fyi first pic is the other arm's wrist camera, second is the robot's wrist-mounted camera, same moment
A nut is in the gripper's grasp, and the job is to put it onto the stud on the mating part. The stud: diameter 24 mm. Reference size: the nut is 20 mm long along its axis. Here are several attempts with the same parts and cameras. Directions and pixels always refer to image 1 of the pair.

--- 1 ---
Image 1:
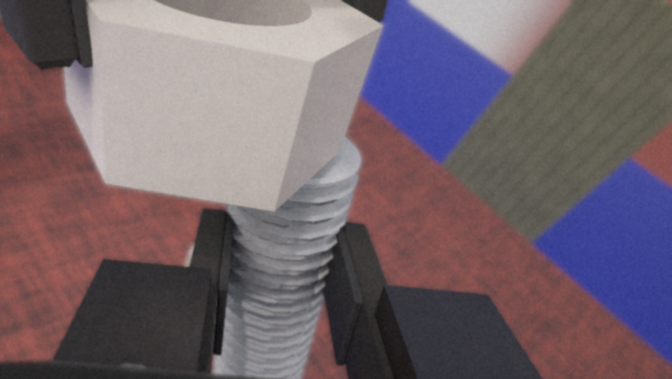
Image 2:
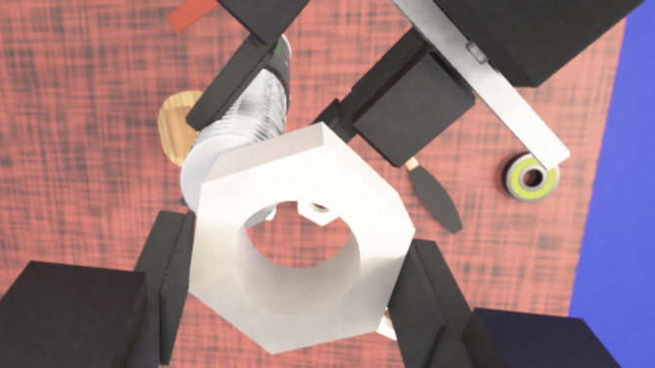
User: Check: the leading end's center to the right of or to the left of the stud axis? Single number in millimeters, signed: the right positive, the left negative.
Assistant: -15.5

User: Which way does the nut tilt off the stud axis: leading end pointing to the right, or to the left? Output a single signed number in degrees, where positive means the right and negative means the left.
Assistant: -5

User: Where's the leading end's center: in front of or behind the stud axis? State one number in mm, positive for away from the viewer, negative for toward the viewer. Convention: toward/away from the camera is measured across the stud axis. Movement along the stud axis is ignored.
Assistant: -5.5
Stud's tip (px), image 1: (297, 145)
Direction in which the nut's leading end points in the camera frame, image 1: [-0.18, 0.73, 0.66]

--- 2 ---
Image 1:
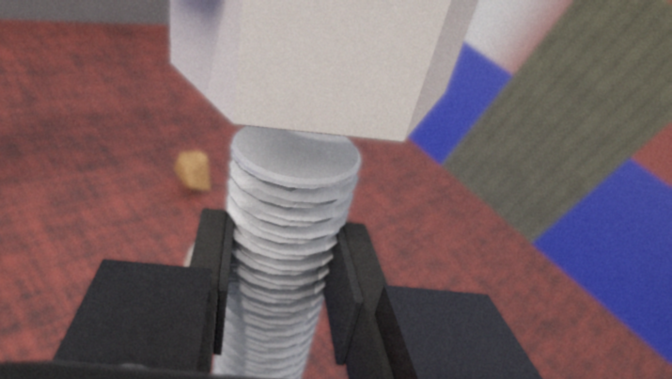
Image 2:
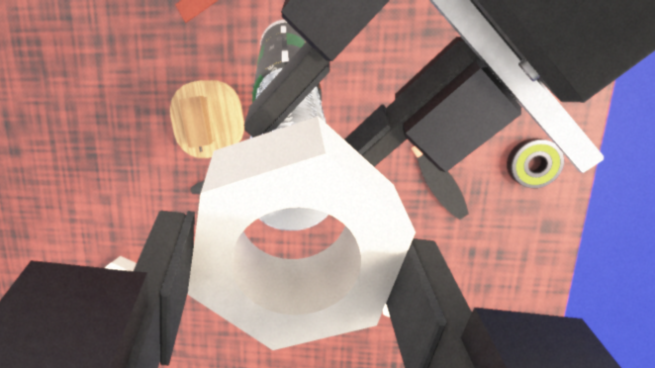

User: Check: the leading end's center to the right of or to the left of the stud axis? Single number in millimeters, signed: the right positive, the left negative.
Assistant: 0.0

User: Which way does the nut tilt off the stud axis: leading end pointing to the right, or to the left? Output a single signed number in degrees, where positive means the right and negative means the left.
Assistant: 0

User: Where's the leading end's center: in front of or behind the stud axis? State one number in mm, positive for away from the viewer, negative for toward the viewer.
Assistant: 0.0
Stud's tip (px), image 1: (297, 145)
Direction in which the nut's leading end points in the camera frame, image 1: [-0.10, 0.76, 0.64]
